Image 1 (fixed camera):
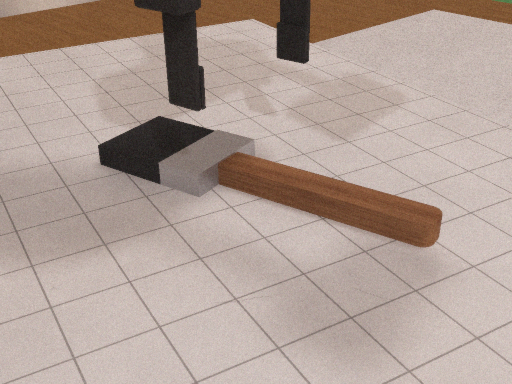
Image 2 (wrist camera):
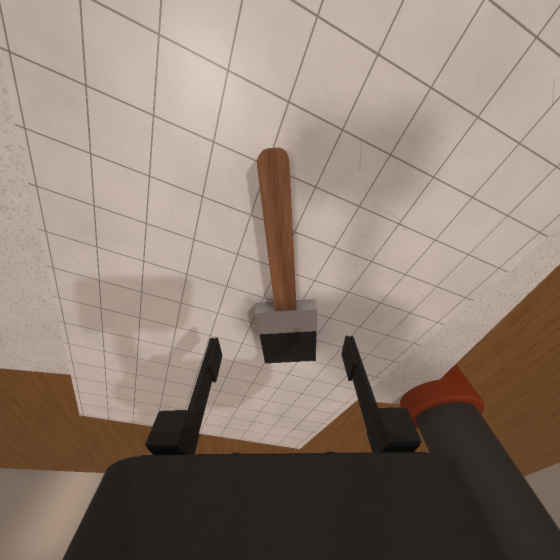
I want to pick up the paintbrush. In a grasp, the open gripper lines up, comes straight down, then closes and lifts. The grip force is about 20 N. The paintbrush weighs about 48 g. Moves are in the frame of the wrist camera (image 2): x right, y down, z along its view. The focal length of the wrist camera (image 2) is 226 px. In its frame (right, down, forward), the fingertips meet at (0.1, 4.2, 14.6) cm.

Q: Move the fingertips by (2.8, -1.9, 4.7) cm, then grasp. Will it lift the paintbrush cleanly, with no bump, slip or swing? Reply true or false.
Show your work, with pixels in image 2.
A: Open fingertips: (268, 308) and (360, 306)
Their height above the table: 0.7 cm
Way in: a finger hits the paintbrush at (266, 320).
Answer: false

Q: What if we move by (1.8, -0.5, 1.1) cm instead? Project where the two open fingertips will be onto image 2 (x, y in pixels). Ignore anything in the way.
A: (250, 334) and (364, 332)

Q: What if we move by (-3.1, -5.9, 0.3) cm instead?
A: (175, 255) and (294, 253)

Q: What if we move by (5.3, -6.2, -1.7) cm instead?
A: (304, 246) and (443, 244)

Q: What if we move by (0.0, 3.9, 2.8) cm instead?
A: (230, 386) and (332, 385)

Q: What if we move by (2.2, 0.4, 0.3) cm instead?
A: (254, 350) and (374, 349)

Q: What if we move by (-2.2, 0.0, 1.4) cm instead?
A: (195, 340) and (306, 339)

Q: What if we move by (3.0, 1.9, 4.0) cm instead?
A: (269, 355) and (365, 354)
